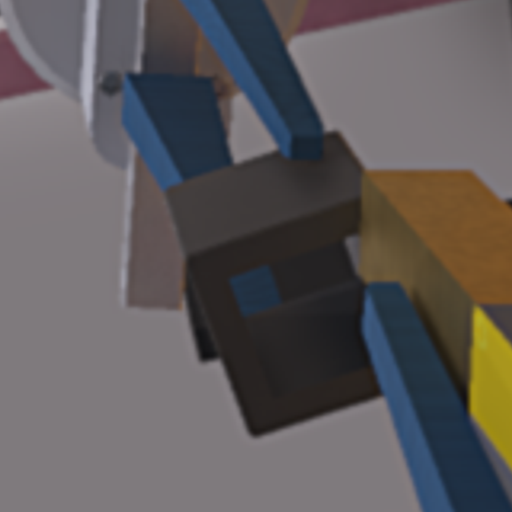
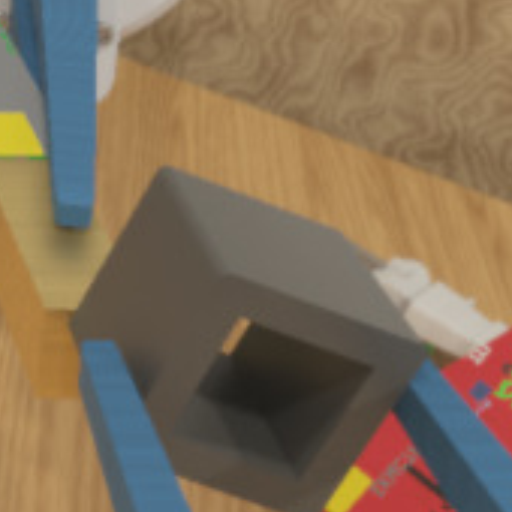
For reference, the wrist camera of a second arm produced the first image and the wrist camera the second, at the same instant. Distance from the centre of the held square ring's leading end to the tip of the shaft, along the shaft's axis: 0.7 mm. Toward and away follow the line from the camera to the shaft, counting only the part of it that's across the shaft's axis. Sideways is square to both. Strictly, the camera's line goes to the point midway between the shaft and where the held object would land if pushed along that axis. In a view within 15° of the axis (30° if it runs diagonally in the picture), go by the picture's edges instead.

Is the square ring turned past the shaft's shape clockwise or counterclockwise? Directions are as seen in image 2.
clockwise

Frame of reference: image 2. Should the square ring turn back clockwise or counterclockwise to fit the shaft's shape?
counterclockwise

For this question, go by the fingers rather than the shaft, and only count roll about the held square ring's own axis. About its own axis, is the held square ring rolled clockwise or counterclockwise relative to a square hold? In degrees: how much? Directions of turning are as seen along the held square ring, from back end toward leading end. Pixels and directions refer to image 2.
23° clockwise

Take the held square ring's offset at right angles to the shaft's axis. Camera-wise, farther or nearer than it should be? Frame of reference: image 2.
Nearer

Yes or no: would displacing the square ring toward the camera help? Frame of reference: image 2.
No

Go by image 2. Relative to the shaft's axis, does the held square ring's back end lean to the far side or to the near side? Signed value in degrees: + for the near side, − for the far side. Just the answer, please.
-2

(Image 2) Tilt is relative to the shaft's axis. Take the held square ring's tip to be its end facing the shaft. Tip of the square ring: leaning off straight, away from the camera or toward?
Toward

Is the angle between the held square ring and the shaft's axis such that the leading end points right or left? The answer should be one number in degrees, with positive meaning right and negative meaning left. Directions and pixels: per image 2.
2

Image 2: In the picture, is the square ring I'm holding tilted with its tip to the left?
No
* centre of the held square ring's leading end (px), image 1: [315, 317]
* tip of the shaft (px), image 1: [414, 221]
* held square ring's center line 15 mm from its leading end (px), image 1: [289, 261]
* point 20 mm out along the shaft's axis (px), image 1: [362, 160]
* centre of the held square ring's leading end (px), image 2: [203, 280]
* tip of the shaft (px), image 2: [91, 354]
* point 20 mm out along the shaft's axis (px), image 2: [145, 471]
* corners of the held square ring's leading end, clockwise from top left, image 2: [160, 161], [346, 232], [243, 393], [63, 327]
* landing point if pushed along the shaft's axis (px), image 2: [201, 277]
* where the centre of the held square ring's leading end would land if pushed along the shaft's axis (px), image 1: [317, 319]
